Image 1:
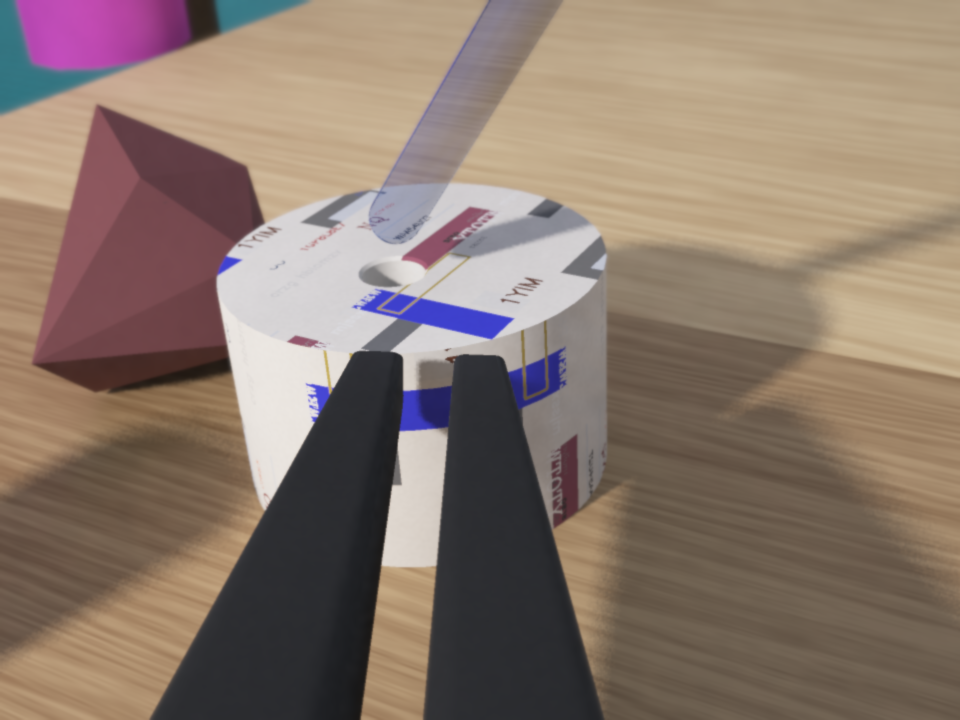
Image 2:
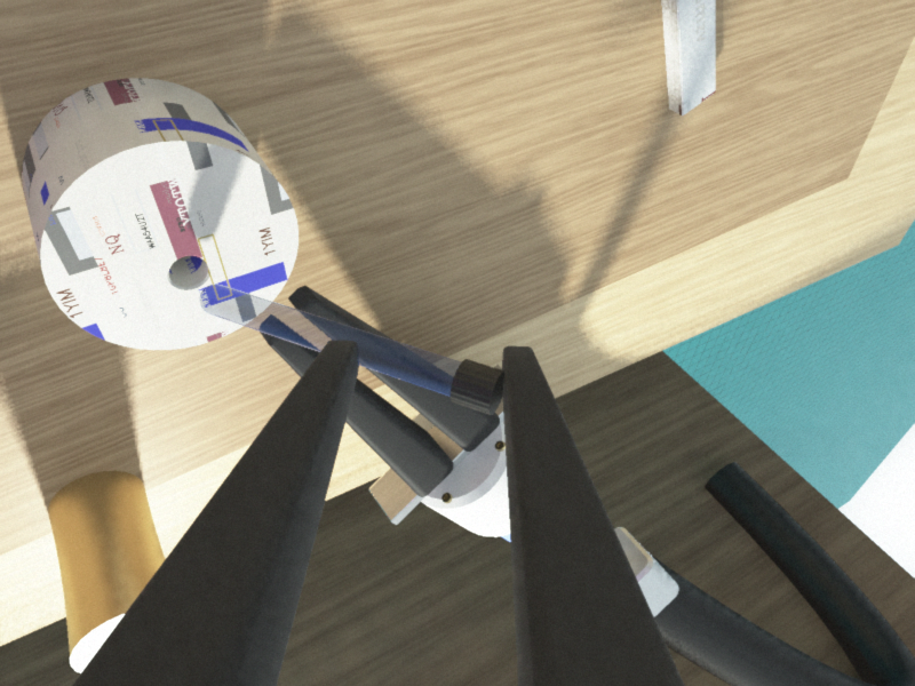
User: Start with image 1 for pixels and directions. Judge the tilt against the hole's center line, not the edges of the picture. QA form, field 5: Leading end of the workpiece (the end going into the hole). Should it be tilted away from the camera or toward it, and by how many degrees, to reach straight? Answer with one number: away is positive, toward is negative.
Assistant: -19.6°
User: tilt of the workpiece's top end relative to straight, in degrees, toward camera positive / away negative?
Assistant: +19.6°
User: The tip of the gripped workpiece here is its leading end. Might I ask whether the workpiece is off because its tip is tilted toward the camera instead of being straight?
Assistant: No
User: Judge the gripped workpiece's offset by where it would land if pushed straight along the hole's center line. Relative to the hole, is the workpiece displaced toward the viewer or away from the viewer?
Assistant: Toward the viewer
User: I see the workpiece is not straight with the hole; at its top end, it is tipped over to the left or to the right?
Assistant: It is tipped to the right.
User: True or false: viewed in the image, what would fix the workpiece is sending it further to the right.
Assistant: True
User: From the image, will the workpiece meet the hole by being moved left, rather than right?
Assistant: No
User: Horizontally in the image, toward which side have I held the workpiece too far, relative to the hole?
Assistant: The left.
